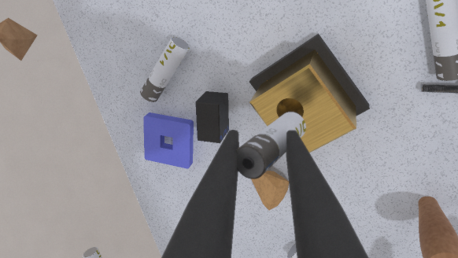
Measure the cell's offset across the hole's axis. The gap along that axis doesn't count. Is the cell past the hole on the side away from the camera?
No

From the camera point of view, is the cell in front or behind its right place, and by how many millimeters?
In front, 2.7 mm

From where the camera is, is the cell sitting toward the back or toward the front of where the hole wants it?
front

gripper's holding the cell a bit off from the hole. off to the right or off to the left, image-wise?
to the right

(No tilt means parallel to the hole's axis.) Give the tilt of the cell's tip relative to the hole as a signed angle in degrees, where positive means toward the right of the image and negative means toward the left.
+14°

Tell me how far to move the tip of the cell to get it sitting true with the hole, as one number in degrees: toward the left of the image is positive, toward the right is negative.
14°

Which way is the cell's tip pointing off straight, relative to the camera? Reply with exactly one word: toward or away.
away

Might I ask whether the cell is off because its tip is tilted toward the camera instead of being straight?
No

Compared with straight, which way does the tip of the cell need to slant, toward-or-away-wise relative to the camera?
Toward the camera
